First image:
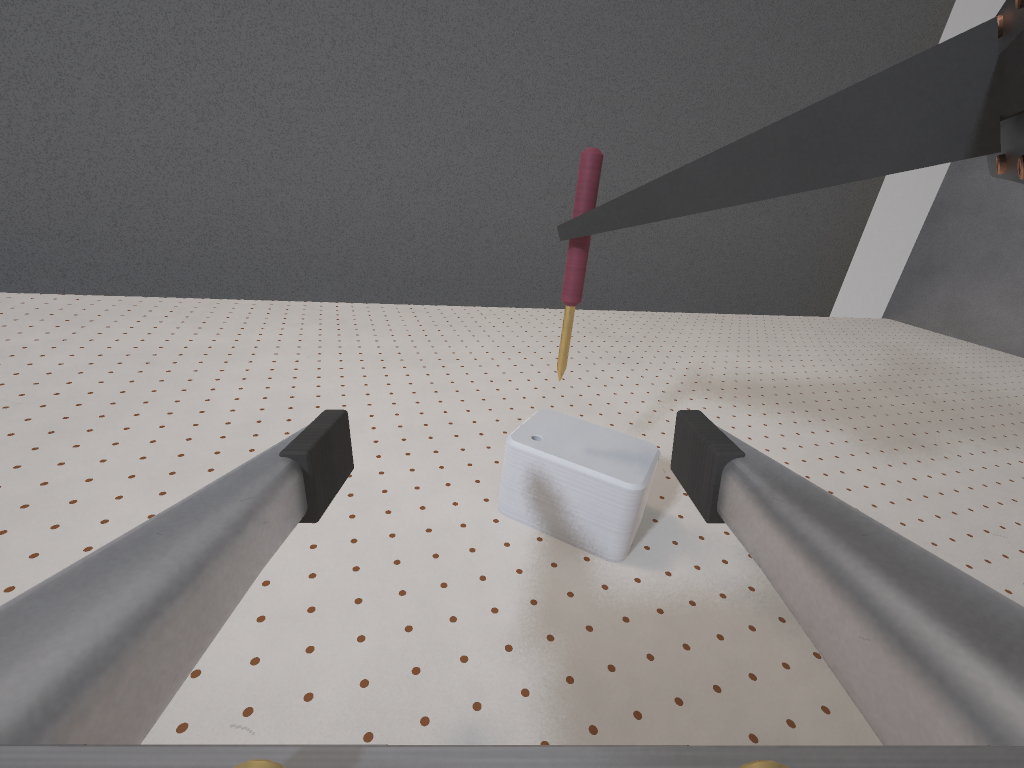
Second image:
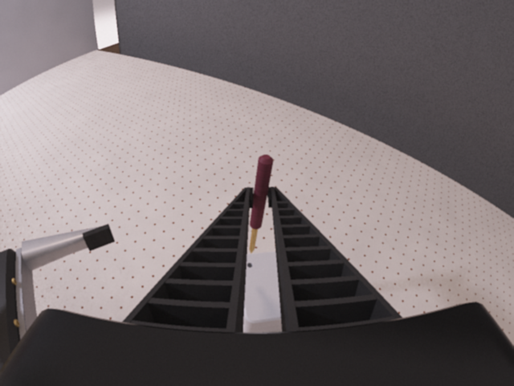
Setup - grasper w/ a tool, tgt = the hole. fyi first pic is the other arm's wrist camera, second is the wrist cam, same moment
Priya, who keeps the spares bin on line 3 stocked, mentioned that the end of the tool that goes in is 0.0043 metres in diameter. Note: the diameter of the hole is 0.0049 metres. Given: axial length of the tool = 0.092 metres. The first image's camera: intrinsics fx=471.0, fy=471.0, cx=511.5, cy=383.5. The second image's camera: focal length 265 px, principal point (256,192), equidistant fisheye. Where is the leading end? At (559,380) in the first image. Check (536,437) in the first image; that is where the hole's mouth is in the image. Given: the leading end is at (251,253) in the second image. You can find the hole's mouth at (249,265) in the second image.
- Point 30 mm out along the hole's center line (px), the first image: (546,379)
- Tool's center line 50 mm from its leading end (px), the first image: (576,264)
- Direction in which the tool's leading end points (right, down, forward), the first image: [-0.10, 0.93, 0.36]
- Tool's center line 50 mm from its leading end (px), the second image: (257,210)
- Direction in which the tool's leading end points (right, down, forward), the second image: [-0.10, 0.72, 0.68]
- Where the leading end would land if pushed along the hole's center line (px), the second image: (248,272)
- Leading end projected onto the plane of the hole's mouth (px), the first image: (548,444)

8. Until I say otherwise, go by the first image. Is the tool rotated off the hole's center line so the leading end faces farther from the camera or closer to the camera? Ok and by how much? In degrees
Closer, 2 degrees

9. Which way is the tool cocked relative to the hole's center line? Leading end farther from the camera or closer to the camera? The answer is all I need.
Closer

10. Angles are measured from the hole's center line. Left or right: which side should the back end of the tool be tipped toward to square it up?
Right

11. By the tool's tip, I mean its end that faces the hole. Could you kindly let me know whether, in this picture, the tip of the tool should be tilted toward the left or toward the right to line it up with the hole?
The tip should be tilted toward the left.

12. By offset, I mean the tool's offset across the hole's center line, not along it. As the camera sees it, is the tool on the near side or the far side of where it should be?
the near side

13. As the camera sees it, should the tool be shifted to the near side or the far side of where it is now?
the far side
